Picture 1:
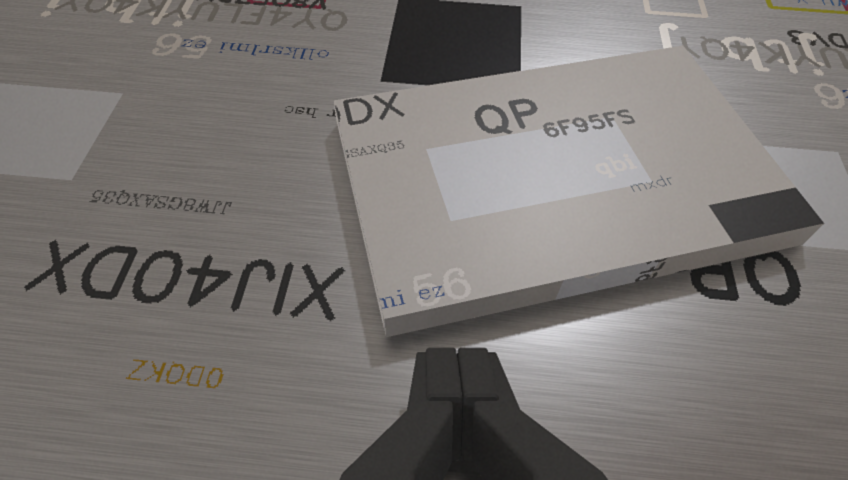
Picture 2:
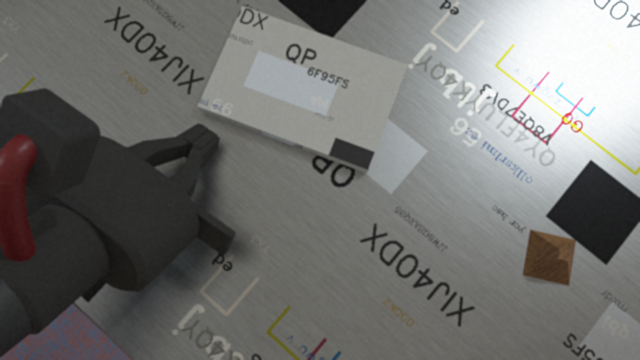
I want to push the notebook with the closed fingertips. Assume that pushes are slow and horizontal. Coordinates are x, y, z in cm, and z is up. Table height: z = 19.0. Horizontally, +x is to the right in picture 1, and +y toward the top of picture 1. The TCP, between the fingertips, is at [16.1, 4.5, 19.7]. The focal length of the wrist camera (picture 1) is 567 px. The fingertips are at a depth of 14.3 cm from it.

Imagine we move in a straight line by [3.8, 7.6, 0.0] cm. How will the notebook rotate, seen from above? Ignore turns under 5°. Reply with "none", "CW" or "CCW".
CW

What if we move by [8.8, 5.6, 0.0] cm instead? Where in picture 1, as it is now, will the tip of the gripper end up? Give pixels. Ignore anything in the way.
[734, 203]
